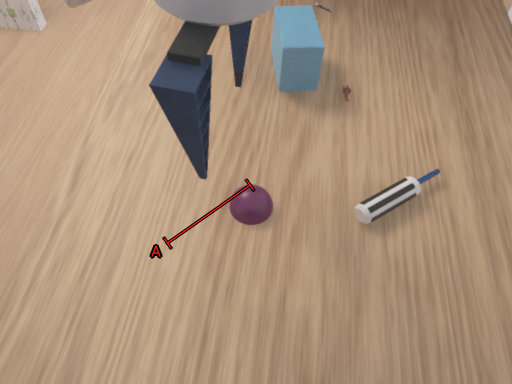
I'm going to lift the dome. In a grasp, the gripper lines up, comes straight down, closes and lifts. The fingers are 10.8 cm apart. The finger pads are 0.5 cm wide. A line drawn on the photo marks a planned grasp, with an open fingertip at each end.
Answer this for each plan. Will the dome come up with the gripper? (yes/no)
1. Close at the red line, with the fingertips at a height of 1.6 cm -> no
